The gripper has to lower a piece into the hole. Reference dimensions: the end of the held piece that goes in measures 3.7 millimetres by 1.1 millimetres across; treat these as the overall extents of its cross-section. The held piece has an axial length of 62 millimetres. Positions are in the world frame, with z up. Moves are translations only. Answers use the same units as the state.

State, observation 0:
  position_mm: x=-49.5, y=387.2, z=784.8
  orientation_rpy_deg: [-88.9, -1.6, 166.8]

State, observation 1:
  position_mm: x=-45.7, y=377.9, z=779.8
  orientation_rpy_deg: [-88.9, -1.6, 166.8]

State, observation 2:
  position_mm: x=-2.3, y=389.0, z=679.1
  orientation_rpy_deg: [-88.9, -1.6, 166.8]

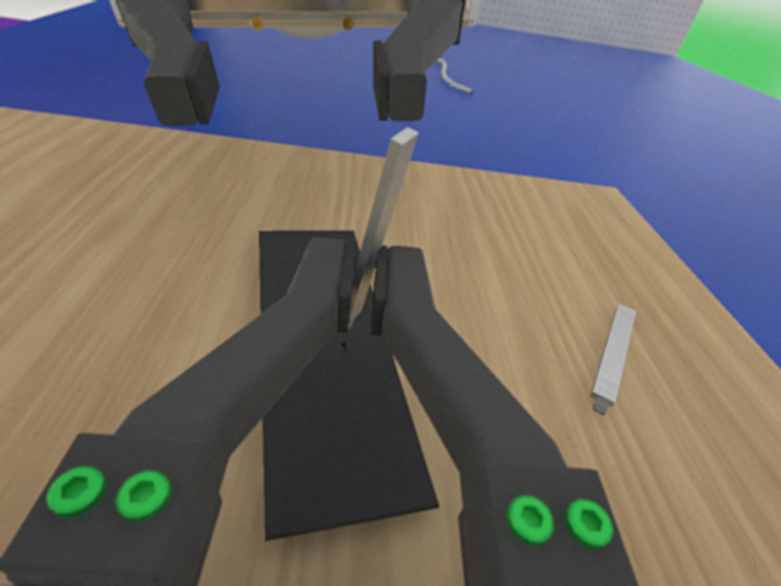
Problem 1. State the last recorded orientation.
[-88.9, -1.6, 166.8]

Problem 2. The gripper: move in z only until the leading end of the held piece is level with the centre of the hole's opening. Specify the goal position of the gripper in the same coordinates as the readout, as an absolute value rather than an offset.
x=-2.3, y=389.0, z=669.2
